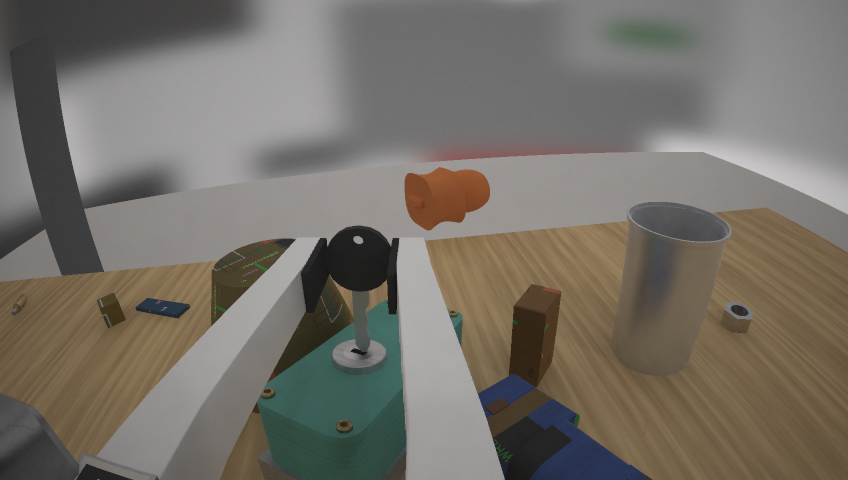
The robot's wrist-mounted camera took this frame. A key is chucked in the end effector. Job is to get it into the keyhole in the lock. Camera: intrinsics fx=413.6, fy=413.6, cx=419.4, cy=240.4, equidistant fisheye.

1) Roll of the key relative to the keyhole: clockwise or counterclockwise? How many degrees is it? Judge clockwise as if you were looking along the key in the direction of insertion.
Can't tell exactly from this view: probably between 6° counterclockwise and 36° counterclockwise. A closer look or another angle would help.
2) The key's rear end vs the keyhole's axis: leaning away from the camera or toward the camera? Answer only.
toward
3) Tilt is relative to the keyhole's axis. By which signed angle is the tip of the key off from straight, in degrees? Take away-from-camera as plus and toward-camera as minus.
+2°
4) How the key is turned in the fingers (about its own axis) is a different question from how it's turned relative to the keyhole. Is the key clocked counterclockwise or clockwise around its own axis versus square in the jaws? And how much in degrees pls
Can't tell exactly from this view: probably between 18° clockwise and 11° counterclockwise. I'd look again from closer, or from another side.
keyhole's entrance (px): (358, 351)
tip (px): (364, 349)
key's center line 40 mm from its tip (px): (358, 253)
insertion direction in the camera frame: [0.00, 0.96, 0.28]
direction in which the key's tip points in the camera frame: [-0.01, 0.95, 0.32]
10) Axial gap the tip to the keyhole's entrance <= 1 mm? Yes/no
yes
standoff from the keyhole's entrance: 0.2 mm
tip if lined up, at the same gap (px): (358, 351)
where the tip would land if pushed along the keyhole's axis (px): (364, 350)
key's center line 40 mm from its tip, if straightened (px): (358, 251)
